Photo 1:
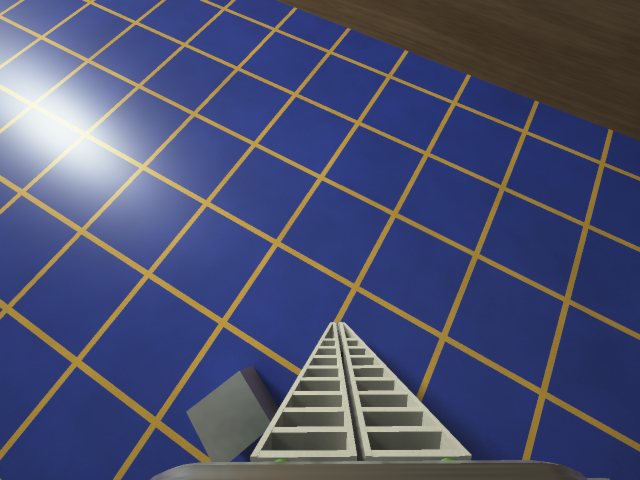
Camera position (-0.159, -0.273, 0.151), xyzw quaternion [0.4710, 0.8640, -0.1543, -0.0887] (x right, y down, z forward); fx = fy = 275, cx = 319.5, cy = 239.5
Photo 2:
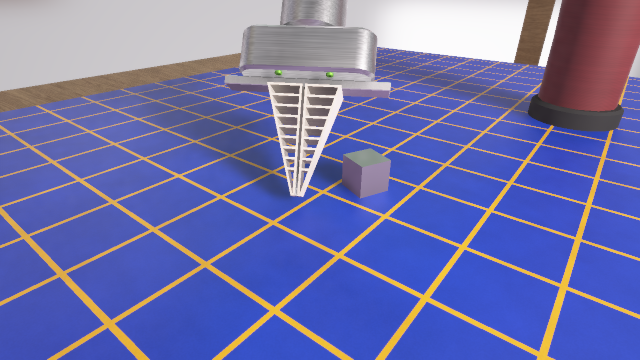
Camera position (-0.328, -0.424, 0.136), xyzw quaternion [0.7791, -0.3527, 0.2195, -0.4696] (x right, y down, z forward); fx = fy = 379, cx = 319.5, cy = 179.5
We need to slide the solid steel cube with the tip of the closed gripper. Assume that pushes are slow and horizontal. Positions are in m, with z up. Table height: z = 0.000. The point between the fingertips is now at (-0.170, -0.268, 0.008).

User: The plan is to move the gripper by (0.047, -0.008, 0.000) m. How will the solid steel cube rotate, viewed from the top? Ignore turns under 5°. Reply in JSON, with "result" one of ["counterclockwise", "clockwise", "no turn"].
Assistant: {"result": "clockwise"}

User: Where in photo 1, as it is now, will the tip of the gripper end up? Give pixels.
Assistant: (268, 411)

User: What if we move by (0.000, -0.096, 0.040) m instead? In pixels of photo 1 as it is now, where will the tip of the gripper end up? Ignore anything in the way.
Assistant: (150, 196)

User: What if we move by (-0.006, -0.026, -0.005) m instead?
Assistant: (301, 291)

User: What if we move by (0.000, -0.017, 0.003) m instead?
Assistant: (307, 309)

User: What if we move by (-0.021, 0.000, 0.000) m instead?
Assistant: (358, 293)
